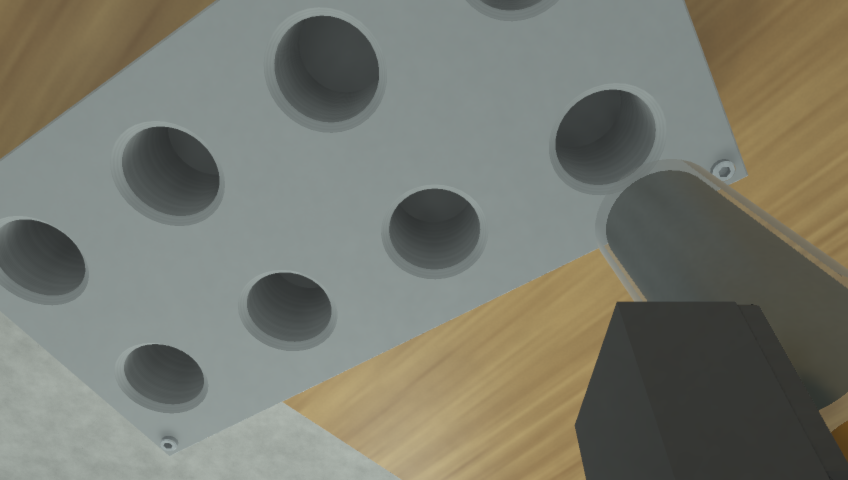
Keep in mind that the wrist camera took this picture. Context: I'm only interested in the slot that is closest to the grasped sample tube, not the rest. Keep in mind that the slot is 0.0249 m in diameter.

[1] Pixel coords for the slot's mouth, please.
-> (607, 141)
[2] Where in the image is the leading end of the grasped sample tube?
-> (656, 218)
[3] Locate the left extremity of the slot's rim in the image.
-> (557, 141)
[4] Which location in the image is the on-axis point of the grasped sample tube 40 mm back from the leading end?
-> (795, 360)
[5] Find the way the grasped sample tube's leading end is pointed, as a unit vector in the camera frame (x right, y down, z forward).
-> [-0.03, -0.44, 0.90]
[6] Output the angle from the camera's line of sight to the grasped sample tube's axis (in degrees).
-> 34°
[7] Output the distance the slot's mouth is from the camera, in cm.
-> 15.1 cm
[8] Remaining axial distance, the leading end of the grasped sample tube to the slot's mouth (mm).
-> 46 mm
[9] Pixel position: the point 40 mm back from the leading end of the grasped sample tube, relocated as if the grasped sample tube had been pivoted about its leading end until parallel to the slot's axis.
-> (777, 371)
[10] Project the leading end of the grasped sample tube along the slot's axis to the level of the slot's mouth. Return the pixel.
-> (591, 136)
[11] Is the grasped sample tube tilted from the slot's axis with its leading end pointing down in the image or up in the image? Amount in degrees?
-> down, 2°
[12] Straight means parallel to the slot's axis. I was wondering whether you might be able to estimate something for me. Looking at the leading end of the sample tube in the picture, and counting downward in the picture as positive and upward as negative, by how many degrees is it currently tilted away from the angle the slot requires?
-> +2°
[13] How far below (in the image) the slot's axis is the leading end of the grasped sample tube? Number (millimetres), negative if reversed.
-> -1
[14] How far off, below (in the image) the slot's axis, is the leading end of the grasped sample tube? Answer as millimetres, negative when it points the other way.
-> -1
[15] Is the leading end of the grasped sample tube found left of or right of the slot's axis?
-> left
